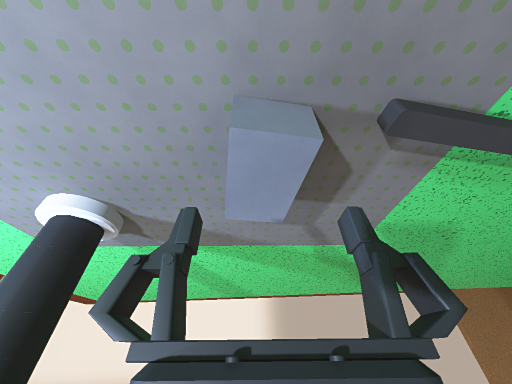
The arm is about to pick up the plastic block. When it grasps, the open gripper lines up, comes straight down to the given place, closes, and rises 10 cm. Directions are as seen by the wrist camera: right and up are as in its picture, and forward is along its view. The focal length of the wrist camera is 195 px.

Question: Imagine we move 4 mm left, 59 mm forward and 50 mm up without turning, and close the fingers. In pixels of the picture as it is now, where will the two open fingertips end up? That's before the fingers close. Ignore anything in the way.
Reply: (215, 150) and (308, 150)

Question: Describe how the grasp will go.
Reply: It's held firmly, and lifts cleanly.
